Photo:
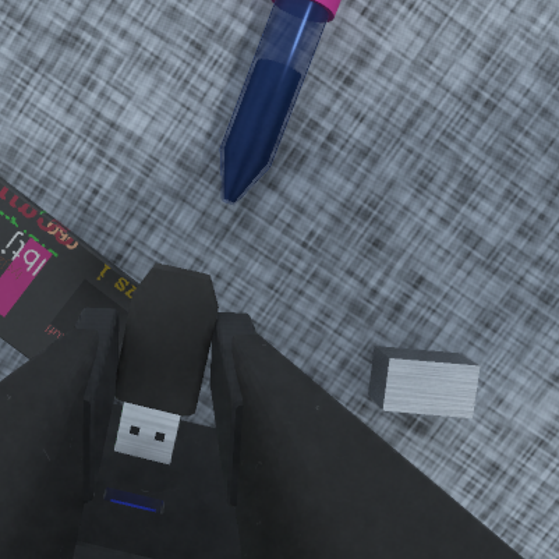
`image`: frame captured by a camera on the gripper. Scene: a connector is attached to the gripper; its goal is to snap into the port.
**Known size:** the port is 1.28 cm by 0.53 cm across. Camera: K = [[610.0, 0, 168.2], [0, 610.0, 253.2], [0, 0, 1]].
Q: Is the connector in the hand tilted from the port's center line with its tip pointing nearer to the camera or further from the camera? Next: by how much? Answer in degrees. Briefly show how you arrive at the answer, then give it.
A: If it were straight, the connector would be seen about 65° from end-on
It's seen about 62° from end-on
Its rear end leans 65 - 62 = 3° nearer to the camera, so its tip points further from the camera
=> 3 degrees further

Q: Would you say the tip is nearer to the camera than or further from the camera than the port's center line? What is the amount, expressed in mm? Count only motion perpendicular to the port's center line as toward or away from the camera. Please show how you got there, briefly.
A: Tip at [143, 453], port at [134, 500]
Gap along the axis ≈ 9.5 mm
Pushed straight in, it lands at [132, 495]
Its miss has a component of 4.3 px further from the camera
Scale that way ≈ 2.45 px/mm
Offset = 4.3 / 2.45 = 1.8 mm
=> 1.8 mm further

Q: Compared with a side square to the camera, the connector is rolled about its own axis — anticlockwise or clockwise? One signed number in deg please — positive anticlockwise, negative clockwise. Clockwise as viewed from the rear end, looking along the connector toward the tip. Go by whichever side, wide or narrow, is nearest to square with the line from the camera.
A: -3

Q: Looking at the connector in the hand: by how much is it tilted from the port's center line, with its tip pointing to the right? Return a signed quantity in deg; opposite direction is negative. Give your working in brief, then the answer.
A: Tip at [143, 453]
30 mm back along its center line: [172, 317]
If it were straight, that would be at [178, 317]
The difference has a component of 5.6 px to the left
At about 4.95 px/mm, that's 5.6 / 4.95 = 1.1 mm
Its rear end leans asin(1.1 / 30) = 2° that way, so its tip points to the right
=> +2

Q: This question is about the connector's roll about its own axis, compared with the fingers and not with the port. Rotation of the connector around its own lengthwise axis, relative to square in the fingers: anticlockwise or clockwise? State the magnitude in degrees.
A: 6 degrees clockwise

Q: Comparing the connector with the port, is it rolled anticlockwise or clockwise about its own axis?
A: clockwise

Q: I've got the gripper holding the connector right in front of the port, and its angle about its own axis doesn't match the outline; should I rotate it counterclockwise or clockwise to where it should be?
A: Rotate it 5° counterclockwise.

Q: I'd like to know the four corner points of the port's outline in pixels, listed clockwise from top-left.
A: [105, 486], [164, 500], [163, 514], [103, 499]

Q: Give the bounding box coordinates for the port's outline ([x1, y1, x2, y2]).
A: [103, 486, 164, 514]

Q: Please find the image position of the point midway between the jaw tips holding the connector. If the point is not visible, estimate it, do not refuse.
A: [165, 348]

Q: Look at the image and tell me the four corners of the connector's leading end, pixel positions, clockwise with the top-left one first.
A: [117, 442], [172, 455], [170, 466], [113, 452]

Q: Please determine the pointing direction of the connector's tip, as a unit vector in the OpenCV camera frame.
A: [-0.20, 0.97, 0.17]

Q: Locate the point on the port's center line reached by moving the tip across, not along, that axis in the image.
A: [145, 458]

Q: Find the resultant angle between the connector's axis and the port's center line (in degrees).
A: 4
